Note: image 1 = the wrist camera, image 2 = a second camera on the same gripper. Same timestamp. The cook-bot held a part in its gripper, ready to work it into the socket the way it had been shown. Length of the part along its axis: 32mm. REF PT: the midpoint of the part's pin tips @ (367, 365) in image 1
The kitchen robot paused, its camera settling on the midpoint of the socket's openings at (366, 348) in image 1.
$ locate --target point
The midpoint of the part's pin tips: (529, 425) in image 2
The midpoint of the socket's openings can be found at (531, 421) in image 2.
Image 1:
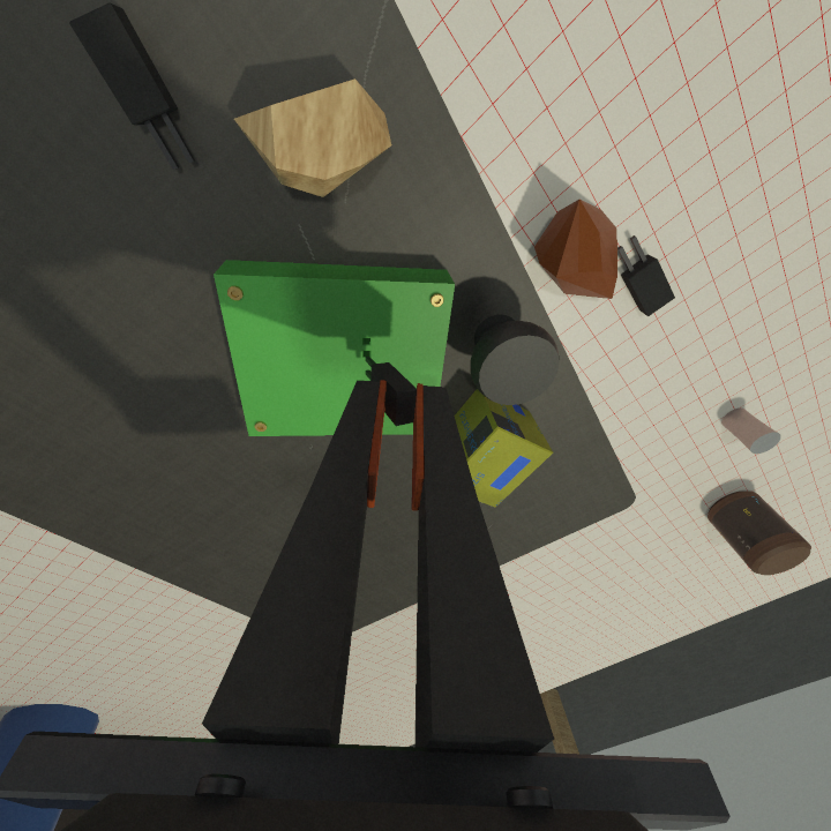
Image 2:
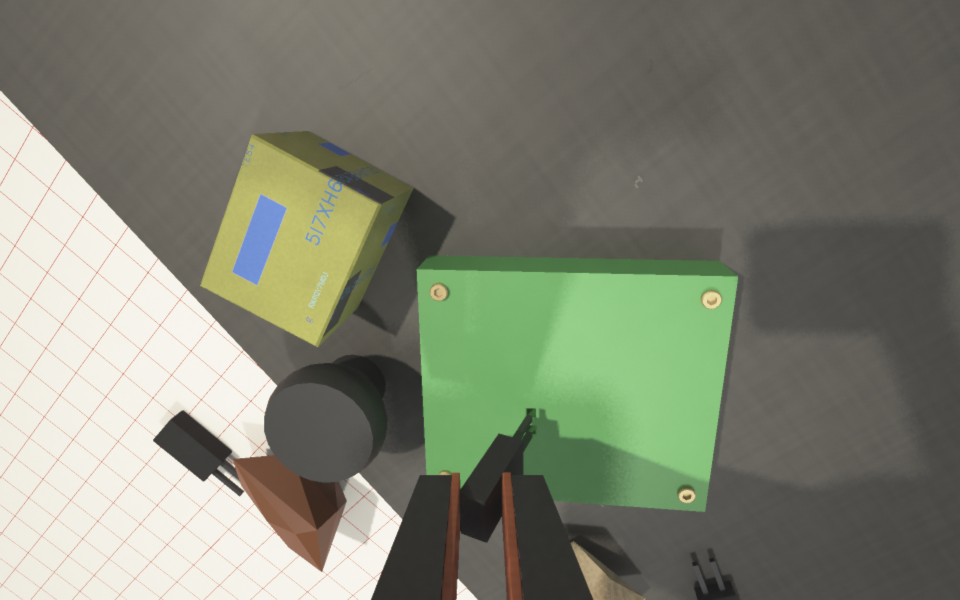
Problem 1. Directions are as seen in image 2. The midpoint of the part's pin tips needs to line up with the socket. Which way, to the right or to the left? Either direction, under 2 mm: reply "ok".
ok

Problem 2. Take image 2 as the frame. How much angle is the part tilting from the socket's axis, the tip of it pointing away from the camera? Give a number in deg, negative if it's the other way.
-8

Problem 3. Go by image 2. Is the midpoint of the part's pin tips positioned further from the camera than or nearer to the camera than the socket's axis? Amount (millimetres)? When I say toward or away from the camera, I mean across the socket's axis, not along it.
nearer, 3.0 mm

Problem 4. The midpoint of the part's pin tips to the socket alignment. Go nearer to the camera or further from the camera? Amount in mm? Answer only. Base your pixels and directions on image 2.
further, 3.0 mm

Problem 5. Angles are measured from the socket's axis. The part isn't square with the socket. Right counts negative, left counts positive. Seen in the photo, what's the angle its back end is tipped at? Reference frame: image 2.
18°

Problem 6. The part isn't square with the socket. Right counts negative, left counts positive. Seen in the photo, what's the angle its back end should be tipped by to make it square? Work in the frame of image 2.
-18°

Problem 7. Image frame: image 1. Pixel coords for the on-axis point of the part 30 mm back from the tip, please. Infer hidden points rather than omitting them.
(403, 404)

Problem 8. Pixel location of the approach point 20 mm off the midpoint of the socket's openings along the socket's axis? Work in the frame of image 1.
(367, 378)

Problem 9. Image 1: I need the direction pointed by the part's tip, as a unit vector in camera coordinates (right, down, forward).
[-0.43, -0.46, 0.78]

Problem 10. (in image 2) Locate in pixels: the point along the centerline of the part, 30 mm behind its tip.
(477, 511)

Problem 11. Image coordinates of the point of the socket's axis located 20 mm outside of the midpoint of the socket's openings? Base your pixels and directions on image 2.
(527, 467)

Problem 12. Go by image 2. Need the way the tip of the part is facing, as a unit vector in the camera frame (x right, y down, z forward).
[0.43, -0.40, 0.81]

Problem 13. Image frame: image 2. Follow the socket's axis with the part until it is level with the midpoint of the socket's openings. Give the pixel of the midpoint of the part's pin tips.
(530, 411)

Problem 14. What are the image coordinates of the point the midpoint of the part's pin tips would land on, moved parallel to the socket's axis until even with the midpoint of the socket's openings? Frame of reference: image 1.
(366, 355)

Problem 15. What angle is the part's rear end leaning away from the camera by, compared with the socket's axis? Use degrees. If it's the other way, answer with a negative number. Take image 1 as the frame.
-7

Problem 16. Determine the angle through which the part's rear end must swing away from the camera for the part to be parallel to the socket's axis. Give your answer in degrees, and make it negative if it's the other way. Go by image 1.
7
